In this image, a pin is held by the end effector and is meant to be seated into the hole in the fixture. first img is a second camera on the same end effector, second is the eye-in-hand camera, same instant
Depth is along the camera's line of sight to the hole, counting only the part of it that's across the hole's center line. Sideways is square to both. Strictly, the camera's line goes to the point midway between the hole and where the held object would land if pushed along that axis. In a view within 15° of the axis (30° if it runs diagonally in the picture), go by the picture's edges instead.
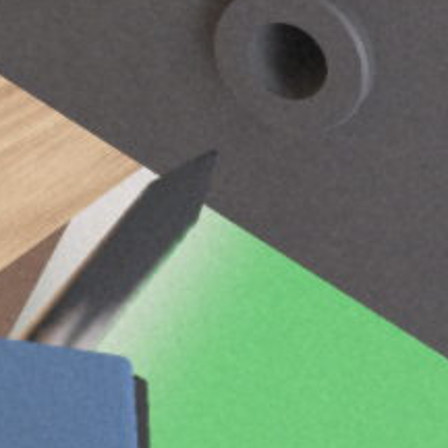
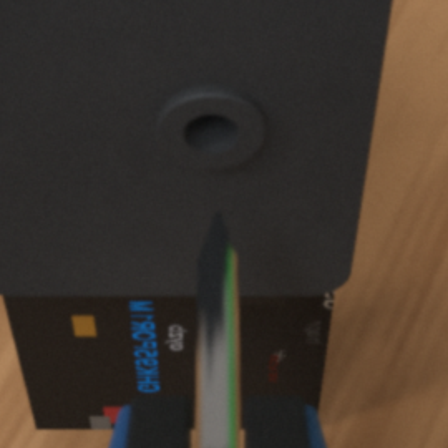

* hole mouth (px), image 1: [287, 62]
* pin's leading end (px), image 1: [214, 153]
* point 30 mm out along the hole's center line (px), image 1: [127, 254]
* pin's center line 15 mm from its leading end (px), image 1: [130, 253]
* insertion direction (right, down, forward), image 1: [0.53, -0.66, 0.53]
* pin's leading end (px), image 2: [217, 213]
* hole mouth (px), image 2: [211, 134]
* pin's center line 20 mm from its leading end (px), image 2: [217, 340]
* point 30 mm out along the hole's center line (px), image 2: [210, 314]
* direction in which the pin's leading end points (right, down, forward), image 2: [0.00, -0.84, 0.54]
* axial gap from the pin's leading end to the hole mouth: 13.9 mm
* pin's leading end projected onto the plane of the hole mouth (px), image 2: [217, 134]
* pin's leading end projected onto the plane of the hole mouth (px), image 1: [283, 69]
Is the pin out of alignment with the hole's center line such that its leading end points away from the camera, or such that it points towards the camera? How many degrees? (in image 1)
0.0°
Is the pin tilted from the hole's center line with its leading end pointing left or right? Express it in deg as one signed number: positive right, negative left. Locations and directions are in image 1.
0.0
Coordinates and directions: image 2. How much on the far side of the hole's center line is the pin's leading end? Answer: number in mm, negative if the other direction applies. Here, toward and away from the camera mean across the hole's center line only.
0.0
